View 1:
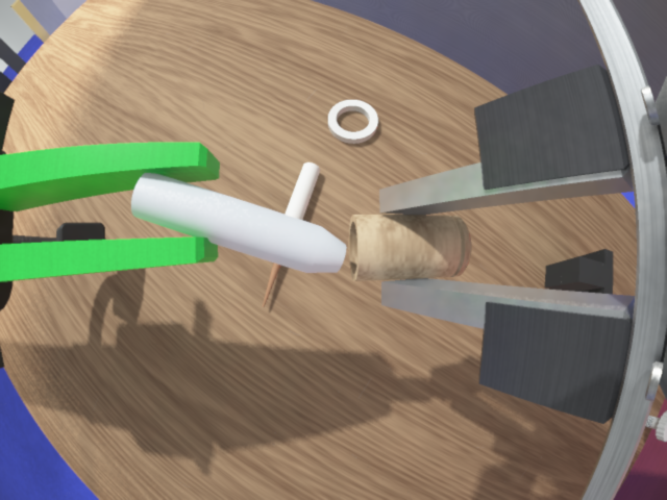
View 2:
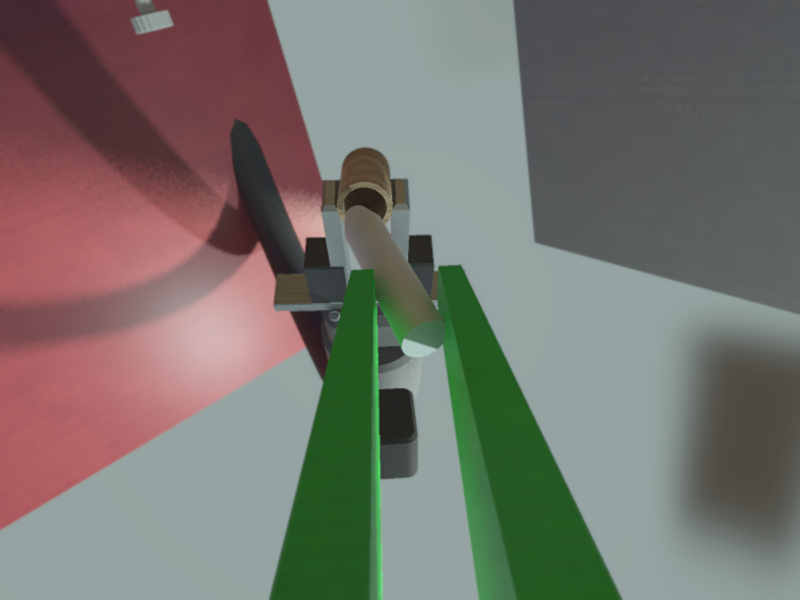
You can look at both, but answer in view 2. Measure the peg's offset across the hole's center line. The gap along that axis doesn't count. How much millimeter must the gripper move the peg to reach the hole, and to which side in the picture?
2.7 mm to the right

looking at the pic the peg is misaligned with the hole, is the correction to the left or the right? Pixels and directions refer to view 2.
to the right

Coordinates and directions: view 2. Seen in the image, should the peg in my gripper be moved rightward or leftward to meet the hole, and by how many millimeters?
Rightward, 2.7 mm

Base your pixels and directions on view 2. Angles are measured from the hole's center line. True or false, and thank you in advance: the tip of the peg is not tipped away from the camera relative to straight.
True

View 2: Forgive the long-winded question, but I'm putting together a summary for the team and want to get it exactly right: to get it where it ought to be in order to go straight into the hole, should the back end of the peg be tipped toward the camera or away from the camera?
Toward

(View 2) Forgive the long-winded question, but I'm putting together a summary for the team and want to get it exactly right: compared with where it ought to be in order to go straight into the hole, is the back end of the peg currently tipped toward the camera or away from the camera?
Away

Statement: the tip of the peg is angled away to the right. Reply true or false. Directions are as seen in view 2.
false

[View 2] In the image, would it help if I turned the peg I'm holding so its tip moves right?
Yes

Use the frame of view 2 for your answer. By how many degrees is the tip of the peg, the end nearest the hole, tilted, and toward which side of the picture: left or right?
19° to the left

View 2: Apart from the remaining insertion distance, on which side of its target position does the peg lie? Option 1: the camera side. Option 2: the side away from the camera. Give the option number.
2

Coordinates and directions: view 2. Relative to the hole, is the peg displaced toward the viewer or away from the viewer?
Away from the viewer

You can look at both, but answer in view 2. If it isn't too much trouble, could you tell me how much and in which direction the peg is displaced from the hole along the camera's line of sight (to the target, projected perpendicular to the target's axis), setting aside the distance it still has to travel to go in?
1.2 mm away from the camera
